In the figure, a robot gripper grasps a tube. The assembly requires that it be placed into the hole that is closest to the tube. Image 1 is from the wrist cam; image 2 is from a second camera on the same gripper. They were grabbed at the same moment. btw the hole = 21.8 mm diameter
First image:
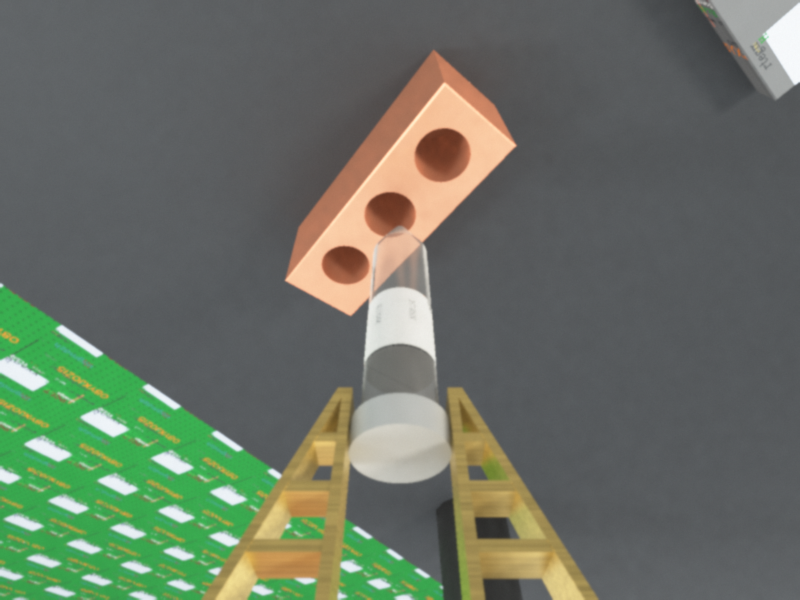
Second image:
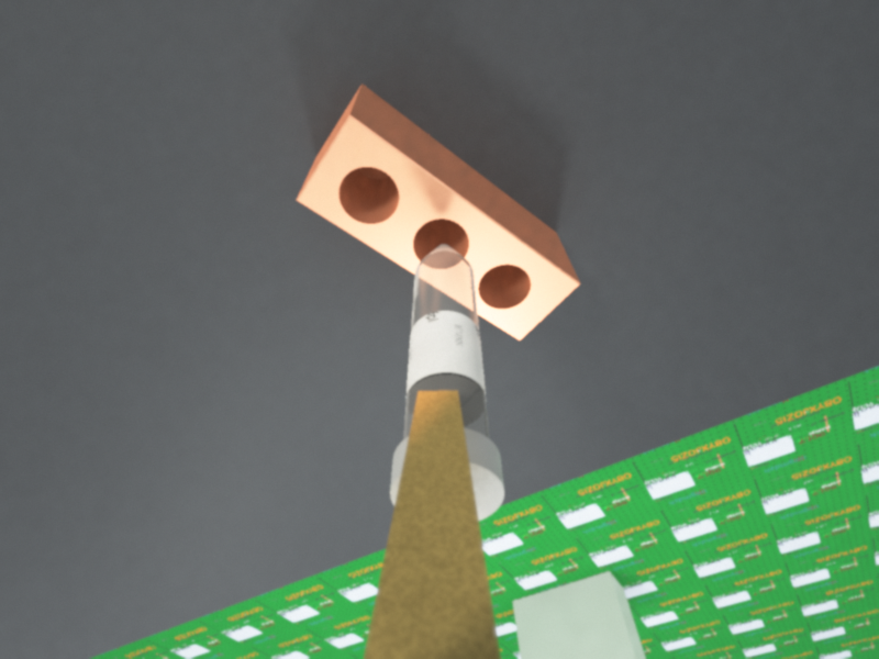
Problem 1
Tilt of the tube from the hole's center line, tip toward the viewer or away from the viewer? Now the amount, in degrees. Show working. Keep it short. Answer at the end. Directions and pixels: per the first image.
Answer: Tip at (400, 231)
50 mm back along its center line: (400, 311)
If it were straight, that would be at (404, 314)
The difference has a component of 3.9 px toward the viewer
At about 2.31 px/mm, that's 3.9 / 2.31 = 1.7 mm
Its tail end leans asin(1.7 / 50) = 2° that way, so its tip points away from the viewer
Answer: 2° away

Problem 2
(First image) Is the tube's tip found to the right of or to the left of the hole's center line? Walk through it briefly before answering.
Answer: Tip at (400, 231), hole at (390, 215)
Gap along the axis ≈ 11.5 mm
Pushed straight in, it lands at (399, 216)
Its miss has a component of 9.0 px to the right
Scale that way ≈ 2.38 px/mm
Offset = 9.0 / 2.38 = 3.8 mm
Answer: Right

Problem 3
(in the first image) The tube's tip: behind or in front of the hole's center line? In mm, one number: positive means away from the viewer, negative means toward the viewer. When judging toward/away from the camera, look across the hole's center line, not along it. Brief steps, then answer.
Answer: The first image: tip at (400, 231), hole at (390, 215)
The second image: tip at (443, 250), hole at (441, 244)
Let g be the gap along the axis, d the offset away from the first image's camera, and s the offset to the right in the first image
s ≈ 3.8 mm
In the first image it looks 6.4 mm out along the axis: 0.5 g + 0.86 d - 0.02 s = 6.4
In the second image it looks 0.9 mm across the axis (right is positive): 1.0 d + 0.02 s = 0.9
Solving: g = 11.5 mm, d = 0.8 mm
Answer: 0.8

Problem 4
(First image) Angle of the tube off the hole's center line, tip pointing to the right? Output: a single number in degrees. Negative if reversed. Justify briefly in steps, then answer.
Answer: Tip at (400, 231)
50 mm back along its center line: (400, 311)
If it were straight, that would be at (404, 314)
The difference has a component of 4.3 px to the left
At about 3.12 px/mm, that's 4.3 / 3.12 = 1.4 mm
Its tail end leans asin(1.4 / 50) = 2° that way, so its tip points to the right
Answer: 2
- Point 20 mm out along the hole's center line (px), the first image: (390, 241)
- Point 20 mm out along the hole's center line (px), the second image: (443, 271)
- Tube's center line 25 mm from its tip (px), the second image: (444, 288)
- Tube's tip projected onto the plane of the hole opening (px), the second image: (442, 235)

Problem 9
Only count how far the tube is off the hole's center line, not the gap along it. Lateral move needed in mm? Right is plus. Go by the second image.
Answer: -0.9 mm

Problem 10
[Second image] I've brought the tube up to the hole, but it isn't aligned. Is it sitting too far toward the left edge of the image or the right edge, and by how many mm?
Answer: The right edge, 0.9 mm
